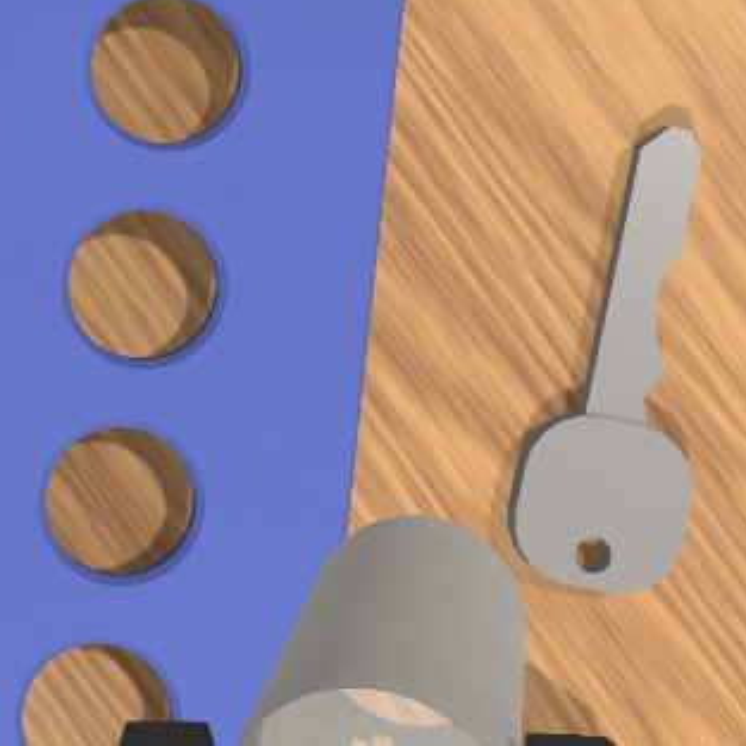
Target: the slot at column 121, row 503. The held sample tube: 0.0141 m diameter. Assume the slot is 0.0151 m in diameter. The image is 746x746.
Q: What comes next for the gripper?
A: Tilt the held sample tube's rear end 16° right, pivoting on its tip. Move the held sample tube 9.8 mm left and 6.1 mm down in the image. Then guide it straight in.
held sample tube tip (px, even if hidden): (417, 617)
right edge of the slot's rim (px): (196, 503)
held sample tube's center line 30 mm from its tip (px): (390, 725)
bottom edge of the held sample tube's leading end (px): (417, 711)
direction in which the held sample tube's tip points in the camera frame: [0.27, -0.01, 0.96]
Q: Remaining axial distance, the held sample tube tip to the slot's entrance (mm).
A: Can't tell exactly when looking along the axis: about 64 to 91 mm. A look from the side would help.
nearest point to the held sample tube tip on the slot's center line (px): (272, 709)
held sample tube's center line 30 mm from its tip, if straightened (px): (546, 731)
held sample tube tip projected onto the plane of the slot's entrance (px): (219, 441)
